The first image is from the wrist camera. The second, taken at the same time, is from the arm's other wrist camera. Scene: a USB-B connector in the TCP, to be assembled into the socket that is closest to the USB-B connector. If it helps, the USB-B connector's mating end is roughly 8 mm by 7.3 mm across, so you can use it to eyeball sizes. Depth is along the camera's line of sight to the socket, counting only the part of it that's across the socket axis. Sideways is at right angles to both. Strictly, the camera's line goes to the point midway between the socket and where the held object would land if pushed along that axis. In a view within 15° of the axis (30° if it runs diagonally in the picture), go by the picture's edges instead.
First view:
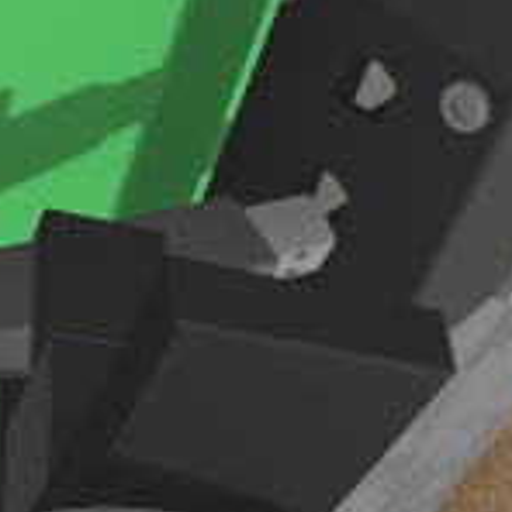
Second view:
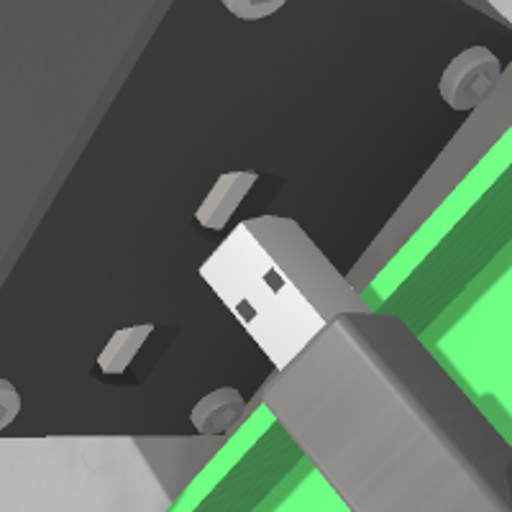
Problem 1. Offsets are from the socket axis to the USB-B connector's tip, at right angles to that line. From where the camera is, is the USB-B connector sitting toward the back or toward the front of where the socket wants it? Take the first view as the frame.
front
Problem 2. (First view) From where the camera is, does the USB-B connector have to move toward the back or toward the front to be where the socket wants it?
back
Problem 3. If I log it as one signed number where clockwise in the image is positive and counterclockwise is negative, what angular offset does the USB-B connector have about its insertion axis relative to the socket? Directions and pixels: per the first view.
6.2°
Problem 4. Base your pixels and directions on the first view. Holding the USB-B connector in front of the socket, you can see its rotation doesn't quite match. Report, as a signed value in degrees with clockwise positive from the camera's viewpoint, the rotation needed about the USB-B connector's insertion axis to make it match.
-6.2 degrees
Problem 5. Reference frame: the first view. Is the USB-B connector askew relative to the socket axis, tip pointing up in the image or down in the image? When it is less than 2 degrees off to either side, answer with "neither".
down
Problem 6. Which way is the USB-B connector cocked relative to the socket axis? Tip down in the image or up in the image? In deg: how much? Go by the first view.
down, 12.2 degrees
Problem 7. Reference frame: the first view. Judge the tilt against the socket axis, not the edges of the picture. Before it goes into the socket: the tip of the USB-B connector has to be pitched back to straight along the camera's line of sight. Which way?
Away from the lens
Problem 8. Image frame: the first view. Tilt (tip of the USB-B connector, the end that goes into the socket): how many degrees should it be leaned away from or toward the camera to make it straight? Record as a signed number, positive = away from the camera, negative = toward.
2.5°
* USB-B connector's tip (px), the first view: (312, 234)
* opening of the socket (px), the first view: (319, 196)
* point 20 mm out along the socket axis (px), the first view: (223, 252)
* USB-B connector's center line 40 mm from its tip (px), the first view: (51, 302)
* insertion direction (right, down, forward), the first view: [0.72, -0.38, 0.58]
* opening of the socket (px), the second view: (235, 206)
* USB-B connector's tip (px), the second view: (241, 247)
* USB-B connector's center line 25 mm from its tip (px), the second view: (428, 472)
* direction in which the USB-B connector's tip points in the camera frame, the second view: [-0.63, -0.75, 0.22]
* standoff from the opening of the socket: 7 mm
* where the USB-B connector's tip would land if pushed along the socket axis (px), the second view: (203, 197)
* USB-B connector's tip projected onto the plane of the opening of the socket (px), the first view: (342, 215)
